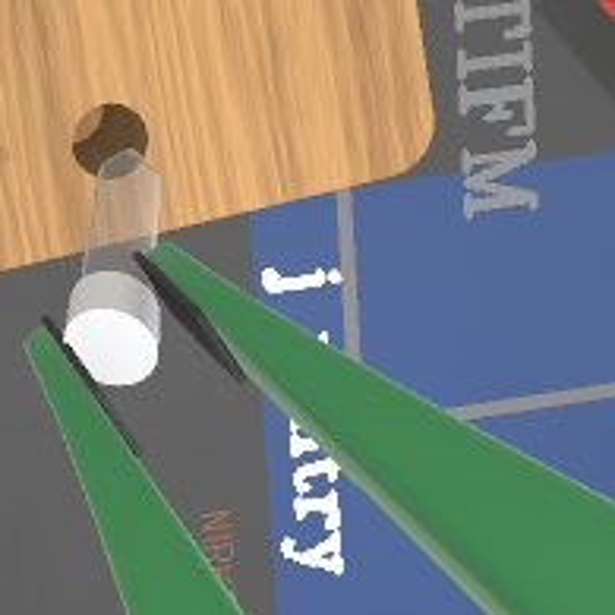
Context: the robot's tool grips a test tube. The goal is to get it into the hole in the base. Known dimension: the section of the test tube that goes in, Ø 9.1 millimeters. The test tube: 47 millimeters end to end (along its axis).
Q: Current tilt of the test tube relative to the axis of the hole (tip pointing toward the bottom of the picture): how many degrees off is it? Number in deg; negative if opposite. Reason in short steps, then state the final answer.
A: Tip at (131, 155)
30 mm back along its center line: (119, 265)
If it were straight, that would be at (219, 222)
The difference has a component of 49.8 px toward the bottom of the picture
At about 7.31 px/mm, that's 49.8 / 7.31 = 6.8 mm
Its tail end leans asin(6.8 / 30) = 13° that way, so its tip points toward the top of the picture
=> -13
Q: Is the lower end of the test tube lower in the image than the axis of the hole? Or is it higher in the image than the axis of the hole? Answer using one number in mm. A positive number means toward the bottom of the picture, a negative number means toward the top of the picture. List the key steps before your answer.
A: Tip at (131, 155), hole at (110, 141)
Gap along the axis ≈ 8.0 mm
Pushed straight in, it lands at (112, 140)
Its miss has a component of 0.7 px toward the top of the picture
Scale that way ≈ 5.92 px/mm
Offset = 0.7 / 5.92 = 0.1 mm
=> -0.1
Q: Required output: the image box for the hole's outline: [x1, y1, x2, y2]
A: [72, 103, 147, 179]
